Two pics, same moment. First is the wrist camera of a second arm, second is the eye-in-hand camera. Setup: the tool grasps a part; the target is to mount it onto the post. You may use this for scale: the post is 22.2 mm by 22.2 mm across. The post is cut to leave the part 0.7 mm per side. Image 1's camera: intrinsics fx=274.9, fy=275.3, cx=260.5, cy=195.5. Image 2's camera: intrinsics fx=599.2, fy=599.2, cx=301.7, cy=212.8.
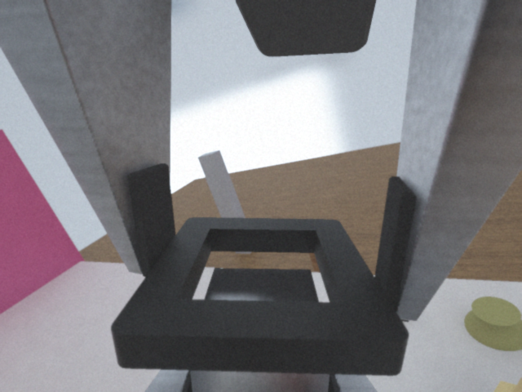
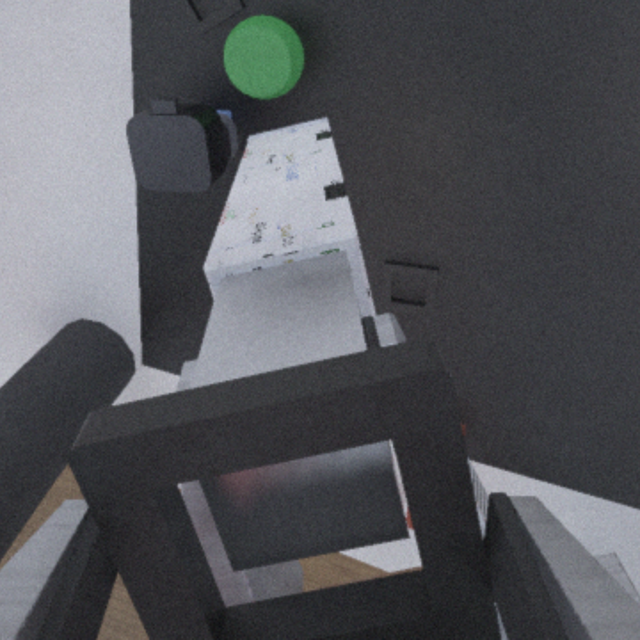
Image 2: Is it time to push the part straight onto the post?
Yes. It's lined up and straight, so slide it straight on.
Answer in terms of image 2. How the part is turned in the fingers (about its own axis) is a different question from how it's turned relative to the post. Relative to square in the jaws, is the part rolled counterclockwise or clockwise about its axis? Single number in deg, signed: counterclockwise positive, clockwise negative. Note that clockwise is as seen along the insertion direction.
+13.5
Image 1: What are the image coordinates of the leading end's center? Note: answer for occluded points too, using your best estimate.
(261, 283)
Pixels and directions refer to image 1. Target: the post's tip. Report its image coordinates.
(261, 301)
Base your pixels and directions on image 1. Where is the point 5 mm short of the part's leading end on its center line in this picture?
(261, 260)
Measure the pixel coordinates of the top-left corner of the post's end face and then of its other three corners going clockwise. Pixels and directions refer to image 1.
(214, 267), (310, 269), (331, 350), (187, 347)
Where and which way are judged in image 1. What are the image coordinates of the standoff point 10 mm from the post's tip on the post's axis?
(261, 254)
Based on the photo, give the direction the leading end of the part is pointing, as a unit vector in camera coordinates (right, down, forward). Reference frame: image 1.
[-0.01, 0.95, 0.31]
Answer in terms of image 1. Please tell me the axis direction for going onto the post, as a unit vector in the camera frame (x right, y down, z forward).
[0.00, 0.95, 0.31]
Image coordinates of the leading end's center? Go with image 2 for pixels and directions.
(299, 511)
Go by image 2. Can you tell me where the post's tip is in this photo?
(299, 485)
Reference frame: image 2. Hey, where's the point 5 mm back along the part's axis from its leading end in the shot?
(299, 550)
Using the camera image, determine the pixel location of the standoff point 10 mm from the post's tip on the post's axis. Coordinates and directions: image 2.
(299, 560)
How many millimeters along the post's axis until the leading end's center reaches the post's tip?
3.9 mm
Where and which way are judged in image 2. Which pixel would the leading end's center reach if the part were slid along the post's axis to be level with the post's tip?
(299, 485)
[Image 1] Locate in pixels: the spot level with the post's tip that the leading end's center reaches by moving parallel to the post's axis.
(261, 300)
